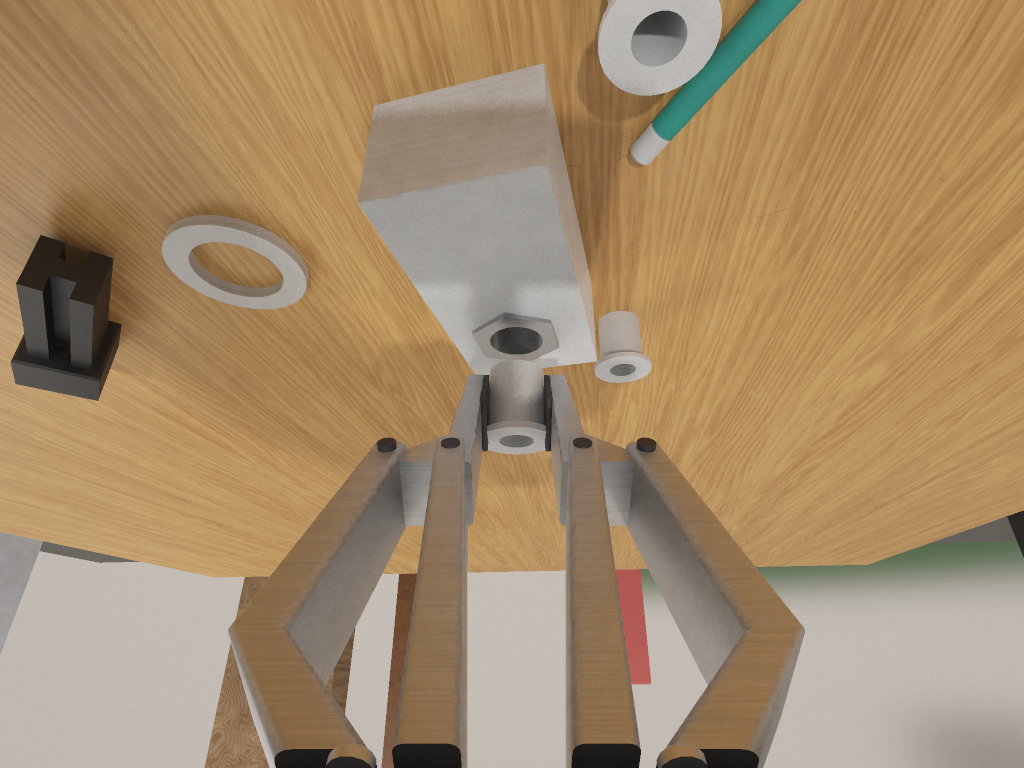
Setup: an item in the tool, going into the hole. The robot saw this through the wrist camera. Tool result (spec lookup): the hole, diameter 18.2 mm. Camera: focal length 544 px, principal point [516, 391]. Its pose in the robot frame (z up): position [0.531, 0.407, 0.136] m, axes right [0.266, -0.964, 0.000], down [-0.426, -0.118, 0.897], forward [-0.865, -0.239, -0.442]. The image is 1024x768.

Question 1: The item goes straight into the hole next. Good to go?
Yes. It's lined up and straight, so guide it straight in.
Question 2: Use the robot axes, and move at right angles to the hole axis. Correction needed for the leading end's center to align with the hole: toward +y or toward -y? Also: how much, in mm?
0.0 mm
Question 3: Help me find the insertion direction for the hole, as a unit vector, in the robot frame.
[0.00, 0.00, -1.00]
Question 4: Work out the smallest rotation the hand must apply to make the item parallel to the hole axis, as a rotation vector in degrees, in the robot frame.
[0, 0, 0]
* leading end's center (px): [516, 372]
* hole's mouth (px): [516, 341]
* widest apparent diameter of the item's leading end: 53 px
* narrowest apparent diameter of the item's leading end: 25 px
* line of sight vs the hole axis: 59°
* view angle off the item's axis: 62°
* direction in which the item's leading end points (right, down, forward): [0.00, -0.90, 0.44]
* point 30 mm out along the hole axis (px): [516, 422]
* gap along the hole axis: 12.2 mm
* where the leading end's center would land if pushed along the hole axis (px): [516, 341]
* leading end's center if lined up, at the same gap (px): [516, 372]
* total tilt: 0°
